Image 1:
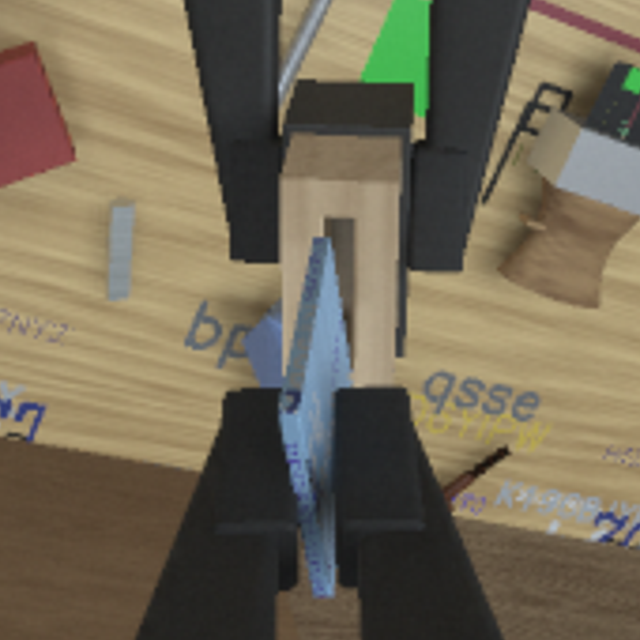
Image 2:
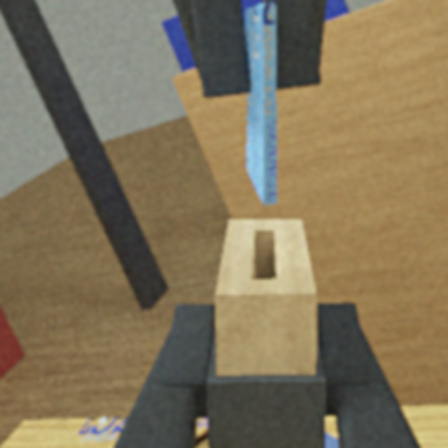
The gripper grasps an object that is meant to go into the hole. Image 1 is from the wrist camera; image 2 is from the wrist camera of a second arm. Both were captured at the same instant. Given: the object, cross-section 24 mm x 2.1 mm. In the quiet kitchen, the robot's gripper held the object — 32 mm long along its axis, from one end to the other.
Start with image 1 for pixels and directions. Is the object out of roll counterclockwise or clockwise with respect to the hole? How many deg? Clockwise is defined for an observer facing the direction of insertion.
Counterclockwise, 8 deg
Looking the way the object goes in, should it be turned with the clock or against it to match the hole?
With it
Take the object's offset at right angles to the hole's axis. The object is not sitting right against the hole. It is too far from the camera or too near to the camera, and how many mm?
Too near to the camera, by 7.6 mm.
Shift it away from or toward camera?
Away
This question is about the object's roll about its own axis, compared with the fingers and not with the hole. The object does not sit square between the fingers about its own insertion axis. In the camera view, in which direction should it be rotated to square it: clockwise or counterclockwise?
Clockwise
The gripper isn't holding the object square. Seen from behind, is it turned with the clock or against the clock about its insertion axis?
It's turned against the clock.
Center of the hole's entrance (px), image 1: (338, 298)
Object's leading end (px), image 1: (334, 317)
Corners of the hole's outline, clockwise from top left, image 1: (323, 218), (353, 219), (351, 373), (323, 371)
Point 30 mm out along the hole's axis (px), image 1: (315, 447)
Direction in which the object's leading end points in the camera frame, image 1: [0.09, -0.36, 0.93]
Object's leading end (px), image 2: (260, 185)
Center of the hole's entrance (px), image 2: (265, 250)
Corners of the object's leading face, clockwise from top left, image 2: (247, 170), (257, 170), (276, 204), (263, 205)
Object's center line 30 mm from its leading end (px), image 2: (259, 18)
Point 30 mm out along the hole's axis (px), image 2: (264, 98)
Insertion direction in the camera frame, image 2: [0.00, 1.00, 0.09]
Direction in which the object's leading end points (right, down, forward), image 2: [0.00, 1.00, 0.09]
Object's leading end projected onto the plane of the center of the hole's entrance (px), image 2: (260, 266)
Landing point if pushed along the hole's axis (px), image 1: (344, 253)
